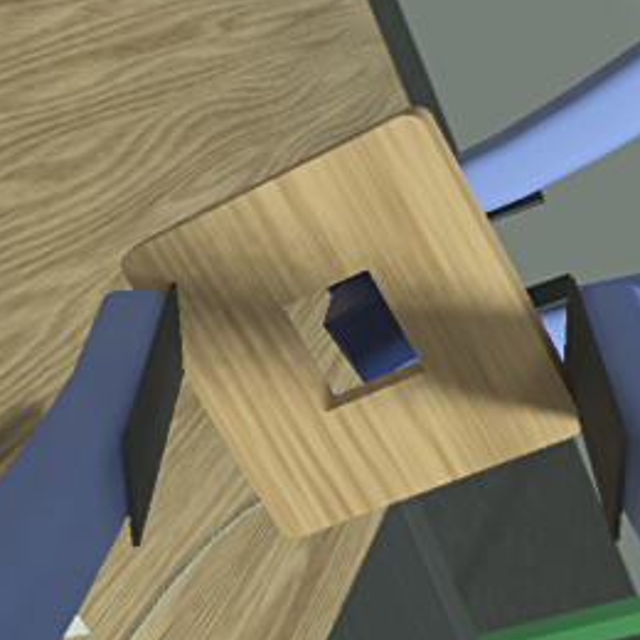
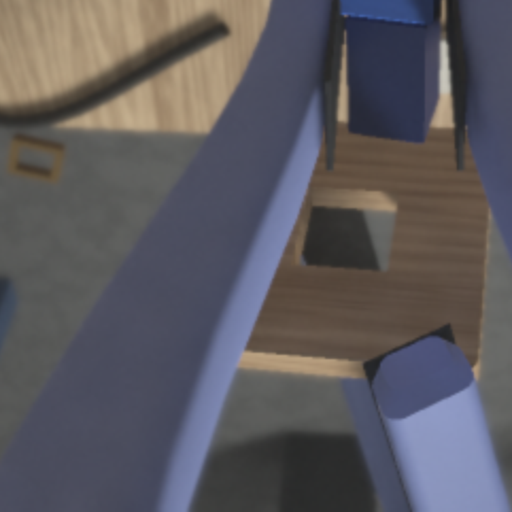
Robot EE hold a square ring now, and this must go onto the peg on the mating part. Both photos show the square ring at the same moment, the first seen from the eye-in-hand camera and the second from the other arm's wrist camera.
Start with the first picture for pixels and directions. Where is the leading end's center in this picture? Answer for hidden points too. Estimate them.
(355, 327)
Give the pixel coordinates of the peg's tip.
(376, 337)
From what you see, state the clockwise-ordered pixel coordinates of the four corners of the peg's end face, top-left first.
(331, 328), (385, 294), (422, 346), (368, 381)
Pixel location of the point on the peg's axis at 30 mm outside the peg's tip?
(361, 422)
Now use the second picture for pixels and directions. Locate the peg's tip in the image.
(394, 120)
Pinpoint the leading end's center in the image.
(346, 227)
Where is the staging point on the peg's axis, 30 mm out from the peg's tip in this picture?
(395, 287)
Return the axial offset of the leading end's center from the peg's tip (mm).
17.7
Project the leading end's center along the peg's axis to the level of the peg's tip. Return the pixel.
(343, 125)
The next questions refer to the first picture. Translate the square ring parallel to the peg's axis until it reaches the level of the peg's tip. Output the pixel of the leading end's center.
(365, 287)
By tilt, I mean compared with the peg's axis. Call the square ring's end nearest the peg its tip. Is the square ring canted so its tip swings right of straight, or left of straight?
Right
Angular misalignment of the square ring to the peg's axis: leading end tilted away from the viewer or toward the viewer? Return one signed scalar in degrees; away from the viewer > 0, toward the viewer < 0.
-9.1
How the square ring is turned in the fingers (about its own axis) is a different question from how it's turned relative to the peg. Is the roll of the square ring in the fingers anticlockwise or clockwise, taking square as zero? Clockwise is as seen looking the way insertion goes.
anticlockwise
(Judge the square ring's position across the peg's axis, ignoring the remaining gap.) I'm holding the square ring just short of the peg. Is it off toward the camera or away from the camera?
It's off toward the camera.
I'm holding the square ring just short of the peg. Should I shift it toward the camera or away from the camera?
I should shift it away from the camera.
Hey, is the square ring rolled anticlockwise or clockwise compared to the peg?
clockwise
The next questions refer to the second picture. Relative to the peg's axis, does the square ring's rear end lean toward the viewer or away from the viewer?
away
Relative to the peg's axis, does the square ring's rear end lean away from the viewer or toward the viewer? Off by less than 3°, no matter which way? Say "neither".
away
